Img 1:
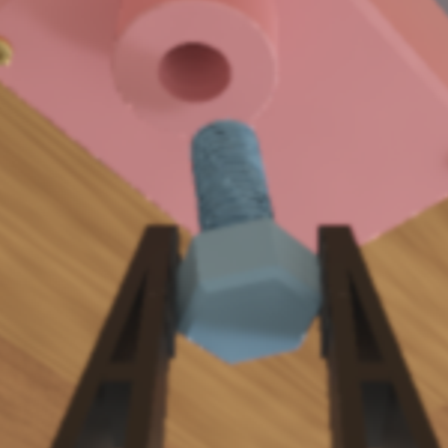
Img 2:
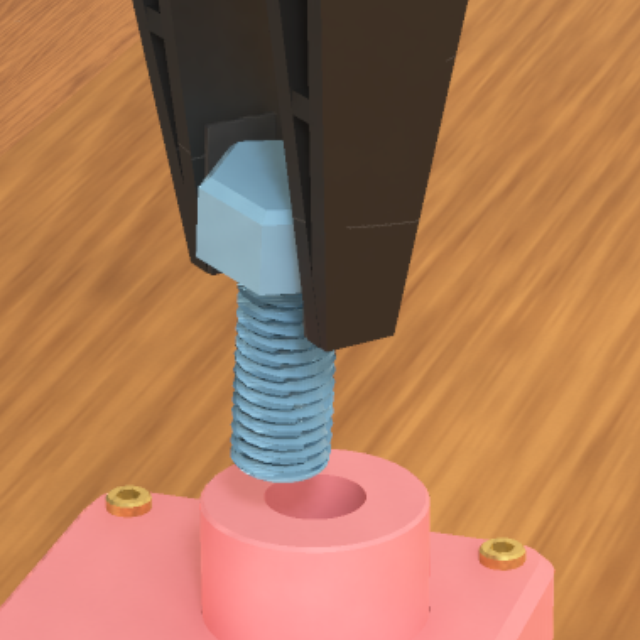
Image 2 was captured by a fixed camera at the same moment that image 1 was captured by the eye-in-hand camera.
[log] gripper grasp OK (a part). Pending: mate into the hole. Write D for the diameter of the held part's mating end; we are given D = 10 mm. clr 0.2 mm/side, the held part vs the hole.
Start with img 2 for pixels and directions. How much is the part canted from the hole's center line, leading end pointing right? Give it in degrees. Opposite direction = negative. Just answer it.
-3

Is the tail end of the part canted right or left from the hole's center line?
Right
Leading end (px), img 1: (223, 144)
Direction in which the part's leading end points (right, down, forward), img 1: [-0.13, -0.70, 0.70]

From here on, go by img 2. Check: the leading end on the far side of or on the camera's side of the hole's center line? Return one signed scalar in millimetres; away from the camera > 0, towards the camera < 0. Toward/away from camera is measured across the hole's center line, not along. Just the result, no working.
-7
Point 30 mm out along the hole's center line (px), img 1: (183, 222)
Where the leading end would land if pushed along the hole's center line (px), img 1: (225, 110)
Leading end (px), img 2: (280, 458)
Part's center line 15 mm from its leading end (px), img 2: (286, 328)
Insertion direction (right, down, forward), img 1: [0.00, -0.69, 0.72]
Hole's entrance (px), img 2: (315, 496)
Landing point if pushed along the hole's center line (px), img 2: (281, 527)

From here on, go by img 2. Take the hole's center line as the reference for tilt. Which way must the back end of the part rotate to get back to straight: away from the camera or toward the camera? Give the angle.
Away from the camera, 7°

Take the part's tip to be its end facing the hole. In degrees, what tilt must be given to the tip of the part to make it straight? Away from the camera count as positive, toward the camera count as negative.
-7°
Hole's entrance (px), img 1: (194, 73)
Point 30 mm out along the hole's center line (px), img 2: (312, 223)

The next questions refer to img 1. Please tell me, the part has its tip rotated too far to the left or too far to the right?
Too far to the left.

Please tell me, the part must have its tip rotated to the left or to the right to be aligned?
To the right.
